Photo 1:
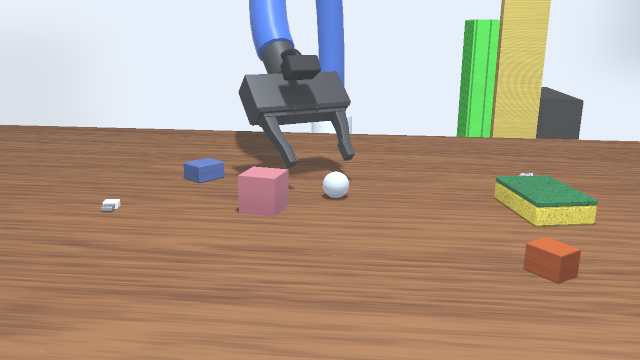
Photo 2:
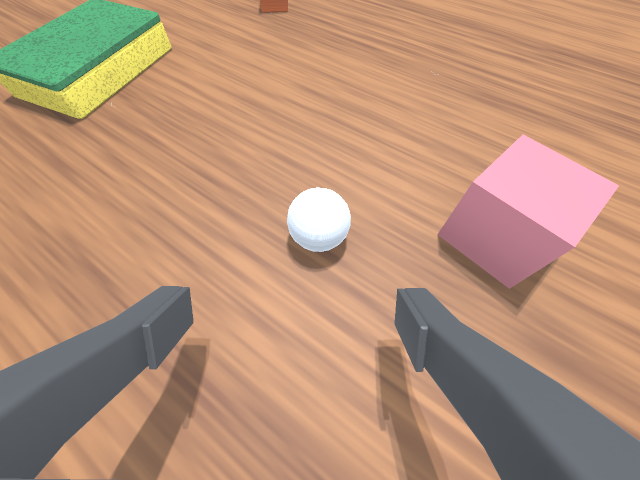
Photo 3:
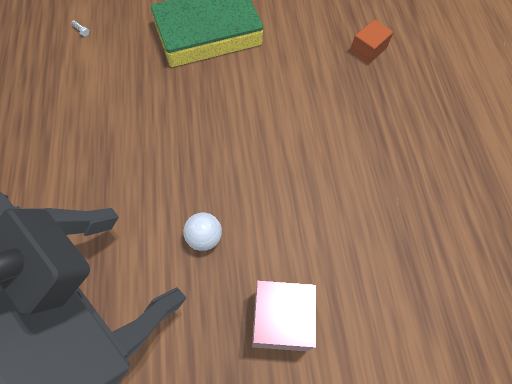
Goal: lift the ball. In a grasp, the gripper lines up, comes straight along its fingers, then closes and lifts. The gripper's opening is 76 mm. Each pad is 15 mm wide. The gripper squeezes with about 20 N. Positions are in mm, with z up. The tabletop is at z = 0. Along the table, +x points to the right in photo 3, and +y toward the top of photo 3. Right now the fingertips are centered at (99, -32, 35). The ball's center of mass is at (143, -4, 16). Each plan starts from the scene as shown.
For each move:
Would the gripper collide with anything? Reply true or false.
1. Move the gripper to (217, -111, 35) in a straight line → true
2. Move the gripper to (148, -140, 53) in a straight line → false
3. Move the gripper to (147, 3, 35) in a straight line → false
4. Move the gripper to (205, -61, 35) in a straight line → true
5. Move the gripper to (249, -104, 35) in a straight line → true
